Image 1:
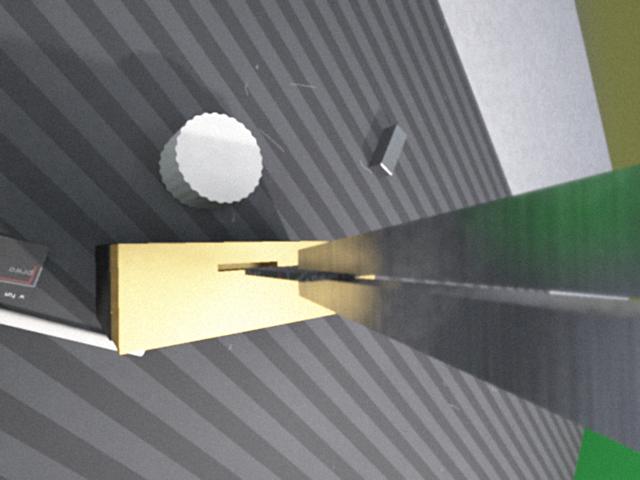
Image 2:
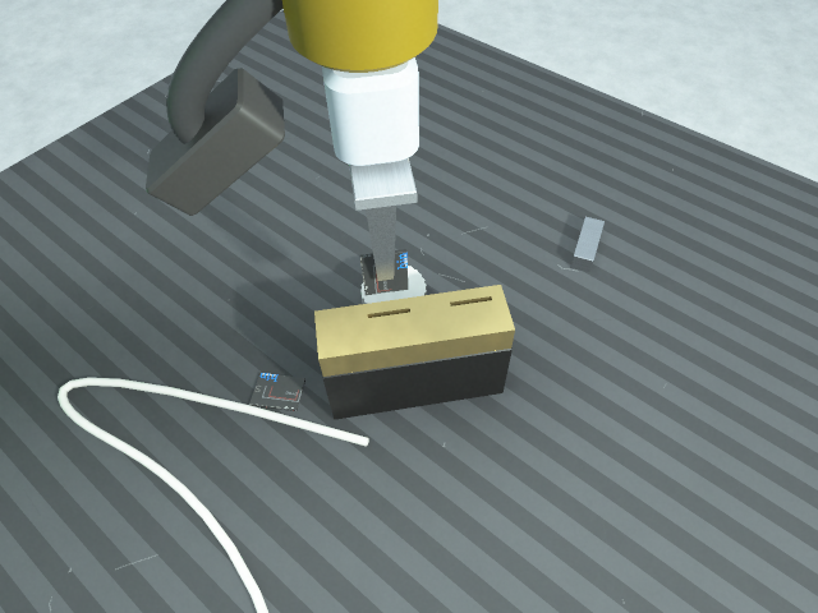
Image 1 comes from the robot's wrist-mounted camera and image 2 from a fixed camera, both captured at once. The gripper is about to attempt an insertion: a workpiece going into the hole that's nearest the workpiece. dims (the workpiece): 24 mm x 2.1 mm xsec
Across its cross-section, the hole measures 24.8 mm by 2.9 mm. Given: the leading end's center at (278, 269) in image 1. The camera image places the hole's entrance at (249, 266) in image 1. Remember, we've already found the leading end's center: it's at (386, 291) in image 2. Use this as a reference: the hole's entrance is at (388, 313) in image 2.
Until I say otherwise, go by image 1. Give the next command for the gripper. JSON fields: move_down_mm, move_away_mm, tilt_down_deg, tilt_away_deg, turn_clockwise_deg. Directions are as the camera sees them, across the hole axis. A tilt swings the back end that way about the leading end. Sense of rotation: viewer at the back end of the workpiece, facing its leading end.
{"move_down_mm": -0.3, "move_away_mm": 0.2, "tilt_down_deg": 0, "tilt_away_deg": 0, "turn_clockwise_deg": 0}
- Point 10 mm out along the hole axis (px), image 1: (262, 267)
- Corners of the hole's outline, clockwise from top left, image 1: (217, 264), (277, 260), (277, 268), (217, 272)
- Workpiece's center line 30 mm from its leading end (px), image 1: (339, 273)
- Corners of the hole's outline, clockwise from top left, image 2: (367, 314), (409, 308), (410, 312), (368, 318)
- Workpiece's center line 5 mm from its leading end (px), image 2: (386, 285)
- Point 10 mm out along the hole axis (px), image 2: (388, 303)
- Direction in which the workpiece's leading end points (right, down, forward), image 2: [0.02, 0.60, 0.80]
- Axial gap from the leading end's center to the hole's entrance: 21 mm
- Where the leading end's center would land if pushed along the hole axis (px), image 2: (388, 313)
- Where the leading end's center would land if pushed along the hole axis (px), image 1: (248, 266)
